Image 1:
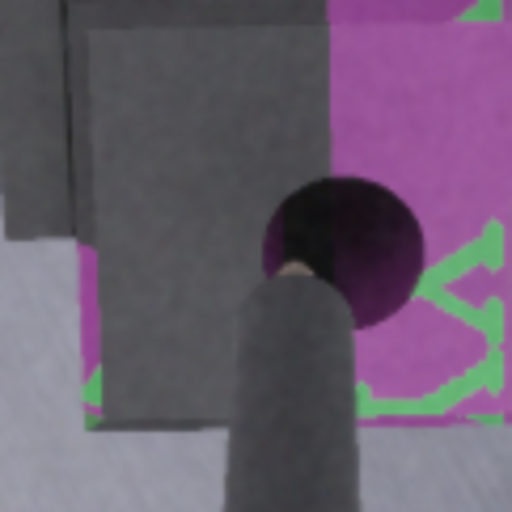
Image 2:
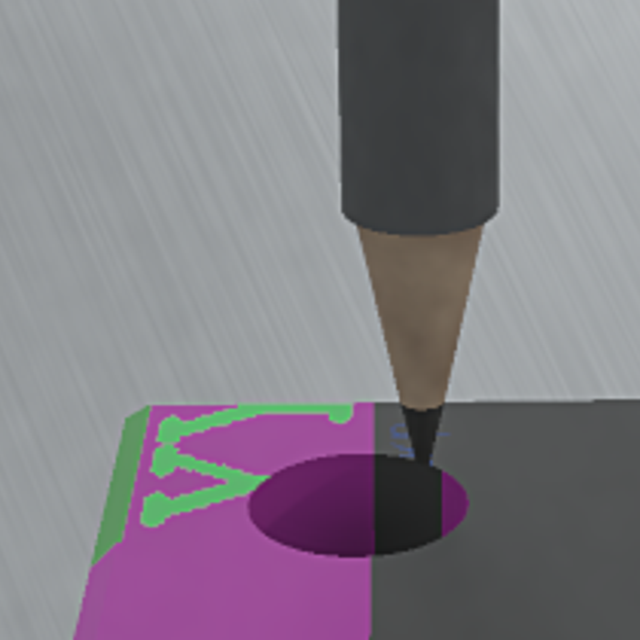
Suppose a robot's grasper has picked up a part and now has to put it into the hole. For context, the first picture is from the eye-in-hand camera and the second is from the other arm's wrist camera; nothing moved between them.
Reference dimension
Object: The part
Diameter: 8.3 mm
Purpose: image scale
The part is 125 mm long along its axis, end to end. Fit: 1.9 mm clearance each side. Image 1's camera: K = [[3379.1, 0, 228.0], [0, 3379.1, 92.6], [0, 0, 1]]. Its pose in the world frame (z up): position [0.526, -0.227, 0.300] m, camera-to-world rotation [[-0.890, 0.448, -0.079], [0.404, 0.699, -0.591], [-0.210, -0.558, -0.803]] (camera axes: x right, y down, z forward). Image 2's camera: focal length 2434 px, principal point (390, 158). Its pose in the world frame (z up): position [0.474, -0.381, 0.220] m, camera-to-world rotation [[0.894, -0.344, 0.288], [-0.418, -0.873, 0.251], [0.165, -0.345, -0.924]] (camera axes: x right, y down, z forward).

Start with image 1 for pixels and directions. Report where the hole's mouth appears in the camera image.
(343, 254)
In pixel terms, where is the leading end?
(295, 263)
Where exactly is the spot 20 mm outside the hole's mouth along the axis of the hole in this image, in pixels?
(346, 344)
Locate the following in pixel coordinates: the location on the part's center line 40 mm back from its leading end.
(292, 464)
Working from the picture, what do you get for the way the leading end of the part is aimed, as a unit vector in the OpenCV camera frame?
[0.02, -0.26, 0.96]
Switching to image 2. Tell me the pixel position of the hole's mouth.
(358, 503)
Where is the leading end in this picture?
(422, 461)
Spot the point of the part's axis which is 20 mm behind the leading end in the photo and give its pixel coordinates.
(419, 112)
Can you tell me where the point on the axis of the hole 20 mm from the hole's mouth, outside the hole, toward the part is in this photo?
(351, 160)
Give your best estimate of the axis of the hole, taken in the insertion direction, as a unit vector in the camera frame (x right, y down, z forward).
[0.01, 0.94, 0.34]
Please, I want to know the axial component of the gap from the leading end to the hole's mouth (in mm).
2.6 mm
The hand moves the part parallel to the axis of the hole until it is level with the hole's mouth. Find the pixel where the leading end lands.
(423, 504)
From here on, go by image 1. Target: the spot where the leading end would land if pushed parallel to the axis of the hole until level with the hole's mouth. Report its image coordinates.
(295, 252)
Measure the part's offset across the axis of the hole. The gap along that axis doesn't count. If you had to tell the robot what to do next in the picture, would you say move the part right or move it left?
I'd say move it right.
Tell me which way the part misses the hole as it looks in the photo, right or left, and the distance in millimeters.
Left, 3.6 millimeters
